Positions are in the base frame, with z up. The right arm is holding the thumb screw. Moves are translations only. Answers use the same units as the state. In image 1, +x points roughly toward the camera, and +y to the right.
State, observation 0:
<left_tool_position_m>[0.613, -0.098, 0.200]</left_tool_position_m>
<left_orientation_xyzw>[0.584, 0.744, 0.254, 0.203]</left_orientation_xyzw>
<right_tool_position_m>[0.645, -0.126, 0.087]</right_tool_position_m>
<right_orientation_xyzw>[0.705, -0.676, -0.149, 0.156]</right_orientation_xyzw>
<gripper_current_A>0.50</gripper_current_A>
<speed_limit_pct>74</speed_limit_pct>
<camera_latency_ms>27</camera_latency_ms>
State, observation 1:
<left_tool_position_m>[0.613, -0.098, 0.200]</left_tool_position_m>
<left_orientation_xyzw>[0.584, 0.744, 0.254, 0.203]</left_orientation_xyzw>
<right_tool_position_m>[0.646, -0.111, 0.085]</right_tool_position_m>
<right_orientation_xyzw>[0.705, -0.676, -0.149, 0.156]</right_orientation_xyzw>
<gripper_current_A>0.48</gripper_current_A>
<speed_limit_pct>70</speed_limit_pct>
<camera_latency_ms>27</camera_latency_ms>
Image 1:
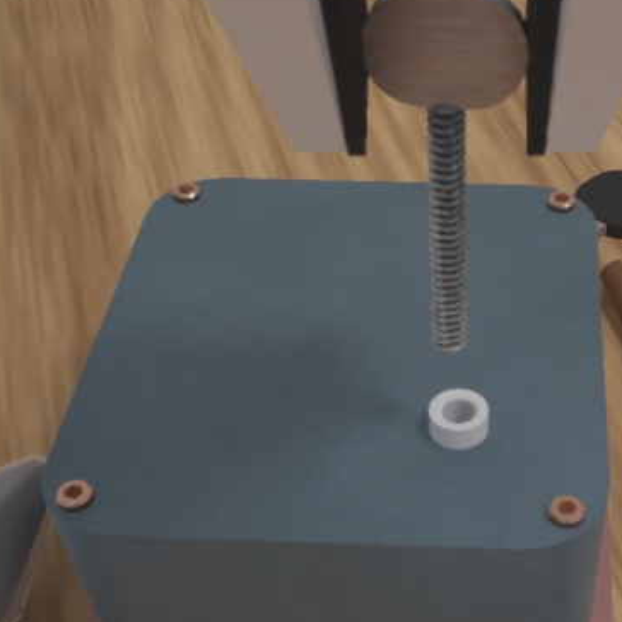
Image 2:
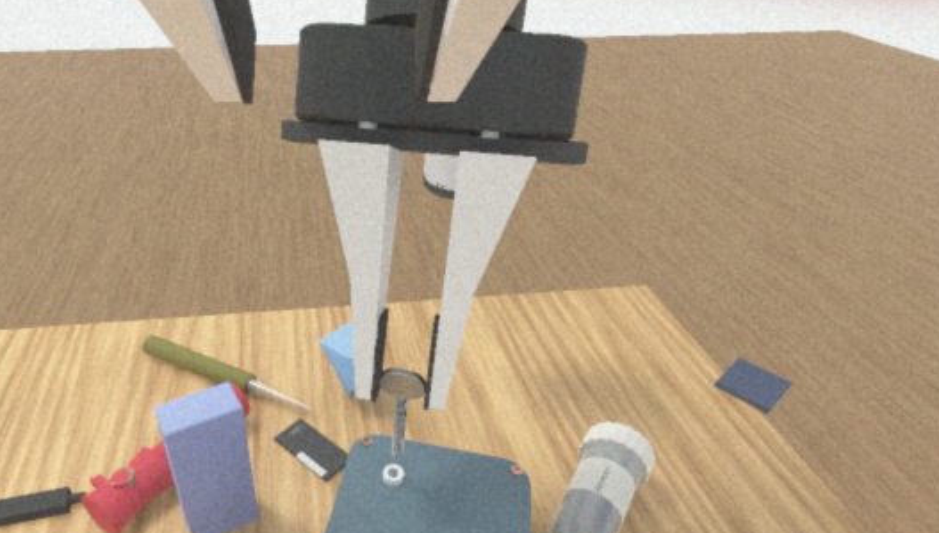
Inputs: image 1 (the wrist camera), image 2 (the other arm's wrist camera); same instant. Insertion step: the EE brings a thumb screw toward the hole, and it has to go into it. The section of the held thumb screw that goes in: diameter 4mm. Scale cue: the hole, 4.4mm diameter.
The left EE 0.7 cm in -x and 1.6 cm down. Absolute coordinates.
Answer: [0.606, -0.098, 0.184]
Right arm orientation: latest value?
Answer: [0.705, -0.676, -0.149, 0.156]
